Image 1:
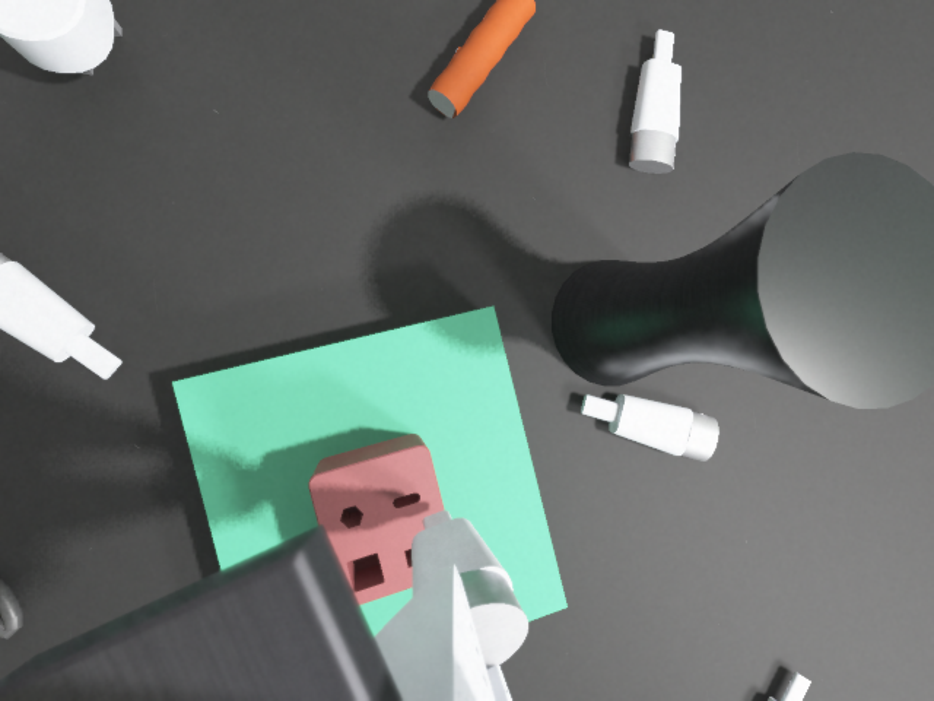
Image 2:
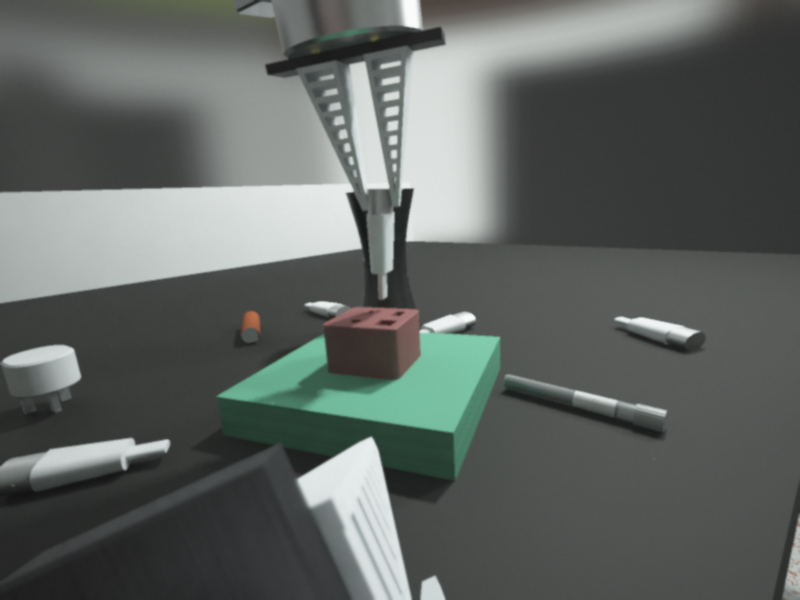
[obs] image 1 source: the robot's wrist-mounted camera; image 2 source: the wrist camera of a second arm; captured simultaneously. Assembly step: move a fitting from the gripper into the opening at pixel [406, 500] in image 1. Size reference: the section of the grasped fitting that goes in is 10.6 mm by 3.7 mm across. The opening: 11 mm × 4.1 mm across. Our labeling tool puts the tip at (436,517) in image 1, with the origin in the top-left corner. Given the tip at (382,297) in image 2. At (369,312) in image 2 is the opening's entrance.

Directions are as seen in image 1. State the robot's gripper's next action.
Swing the fitting's back end 3° towards the camera, pivoting on its tip. Twist it 3° clockwise, as seen from its back end. Move the fitting 8.3 mm left and 7.7 mm towards the camera. Then slide it straight in.
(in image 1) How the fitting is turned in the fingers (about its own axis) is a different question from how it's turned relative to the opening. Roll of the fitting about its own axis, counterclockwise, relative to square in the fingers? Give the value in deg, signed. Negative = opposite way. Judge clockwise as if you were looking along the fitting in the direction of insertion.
-7
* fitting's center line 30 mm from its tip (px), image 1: (447,552)
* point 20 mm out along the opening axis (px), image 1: (410,515)
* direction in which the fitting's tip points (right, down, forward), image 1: [-0.18, -0.04, 0.98]
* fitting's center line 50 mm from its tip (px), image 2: (381,227)
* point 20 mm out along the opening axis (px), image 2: (367,285)
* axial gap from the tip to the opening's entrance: 8.9 mm
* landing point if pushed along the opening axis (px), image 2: (383,309)
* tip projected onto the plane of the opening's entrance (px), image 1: (433,510)
